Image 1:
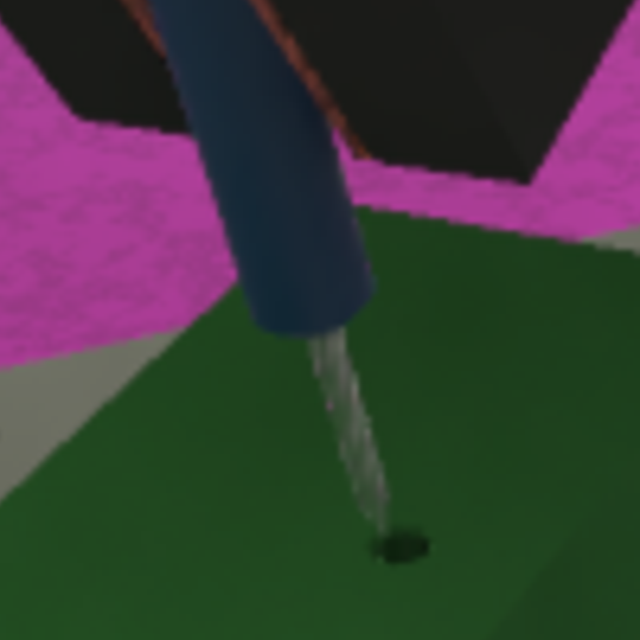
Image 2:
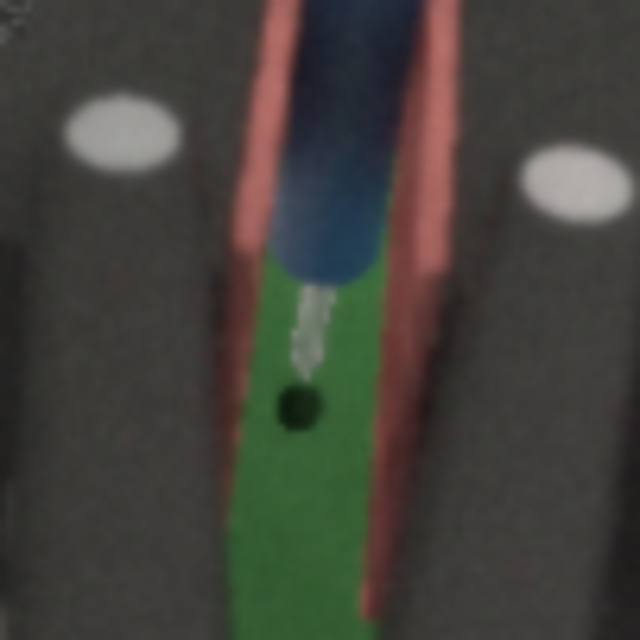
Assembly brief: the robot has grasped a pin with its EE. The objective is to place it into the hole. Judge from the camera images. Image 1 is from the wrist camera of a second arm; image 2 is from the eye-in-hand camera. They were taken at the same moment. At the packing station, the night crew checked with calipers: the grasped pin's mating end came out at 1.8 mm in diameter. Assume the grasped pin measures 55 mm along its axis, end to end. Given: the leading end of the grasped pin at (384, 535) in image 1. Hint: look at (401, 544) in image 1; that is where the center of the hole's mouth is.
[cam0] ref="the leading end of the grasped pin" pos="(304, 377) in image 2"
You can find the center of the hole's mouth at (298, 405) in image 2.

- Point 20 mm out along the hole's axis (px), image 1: (342, 230)
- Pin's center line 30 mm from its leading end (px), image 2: (345, 109)
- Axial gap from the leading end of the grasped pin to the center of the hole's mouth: 1 mm
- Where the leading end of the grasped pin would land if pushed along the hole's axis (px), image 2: (302, 385)
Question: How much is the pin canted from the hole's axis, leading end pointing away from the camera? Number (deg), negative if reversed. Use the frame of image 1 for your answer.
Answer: 5.5
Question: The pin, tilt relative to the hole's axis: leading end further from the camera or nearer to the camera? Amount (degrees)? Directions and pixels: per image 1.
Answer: Further, 5.5°
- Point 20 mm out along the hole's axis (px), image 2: (318, 278)
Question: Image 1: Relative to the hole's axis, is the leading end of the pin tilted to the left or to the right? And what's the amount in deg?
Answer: Right, 4.4°
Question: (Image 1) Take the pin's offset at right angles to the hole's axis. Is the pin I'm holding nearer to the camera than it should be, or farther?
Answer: It's nearer than it should be.
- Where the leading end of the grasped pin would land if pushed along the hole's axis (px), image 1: (388, 557)
